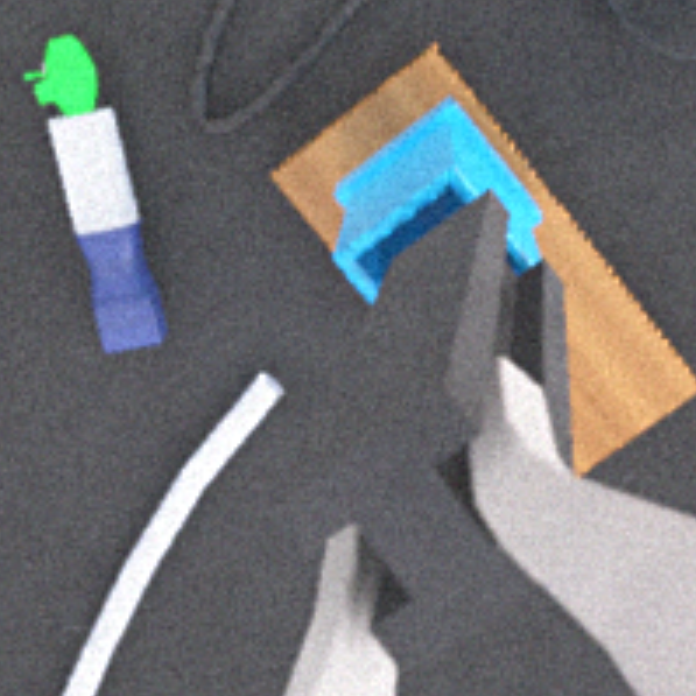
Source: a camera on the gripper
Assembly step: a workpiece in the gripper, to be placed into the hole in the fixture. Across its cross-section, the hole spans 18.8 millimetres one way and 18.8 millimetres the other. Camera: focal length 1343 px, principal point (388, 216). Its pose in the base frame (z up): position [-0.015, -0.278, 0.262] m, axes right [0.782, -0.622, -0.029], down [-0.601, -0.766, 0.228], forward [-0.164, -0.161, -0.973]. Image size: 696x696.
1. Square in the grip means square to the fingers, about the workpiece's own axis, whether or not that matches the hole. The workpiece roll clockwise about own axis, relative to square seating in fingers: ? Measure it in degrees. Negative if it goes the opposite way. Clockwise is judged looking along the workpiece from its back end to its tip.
11

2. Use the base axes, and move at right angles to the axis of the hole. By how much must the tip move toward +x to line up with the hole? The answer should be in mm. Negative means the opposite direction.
-5

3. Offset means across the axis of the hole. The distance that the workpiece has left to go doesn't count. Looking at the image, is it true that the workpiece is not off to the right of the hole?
No

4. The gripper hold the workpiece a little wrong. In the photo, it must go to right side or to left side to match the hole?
Left side

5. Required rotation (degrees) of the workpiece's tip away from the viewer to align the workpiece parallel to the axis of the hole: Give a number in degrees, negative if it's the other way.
-2

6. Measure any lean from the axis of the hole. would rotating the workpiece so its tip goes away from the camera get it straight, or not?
no

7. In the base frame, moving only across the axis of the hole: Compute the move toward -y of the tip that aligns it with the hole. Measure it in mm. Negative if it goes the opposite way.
-3

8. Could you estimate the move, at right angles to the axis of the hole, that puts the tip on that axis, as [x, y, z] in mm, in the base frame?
[-5.1, 2.7, 0.0]

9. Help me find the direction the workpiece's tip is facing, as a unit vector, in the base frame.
[0.04, -0.08, -1.00]

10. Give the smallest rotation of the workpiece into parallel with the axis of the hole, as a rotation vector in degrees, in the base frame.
[5, 3, 0]

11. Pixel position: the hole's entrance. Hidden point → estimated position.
(440, 271)

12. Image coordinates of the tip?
(478, 270)

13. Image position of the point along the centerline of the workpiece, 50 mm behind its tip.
(457, 371)

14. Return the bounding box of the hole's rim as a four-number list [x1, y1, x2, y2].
[359, 195, 522, 345]

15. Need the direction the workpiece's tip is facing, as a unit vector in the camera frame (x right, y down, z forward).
[0.11, -0.19, 0.97]

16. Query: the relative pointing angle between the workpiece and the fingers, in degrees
5 deg

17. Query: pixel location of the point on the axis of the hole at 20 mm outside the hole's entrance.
(442, 310)

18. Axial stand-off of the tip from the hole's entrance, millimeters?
3 mm

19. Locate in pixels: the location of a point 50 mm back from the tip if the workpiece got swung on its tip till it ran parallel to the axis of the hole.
(494, 386)

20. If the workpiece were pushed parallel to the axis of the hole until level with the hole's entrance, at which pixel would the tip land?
(477, 265)
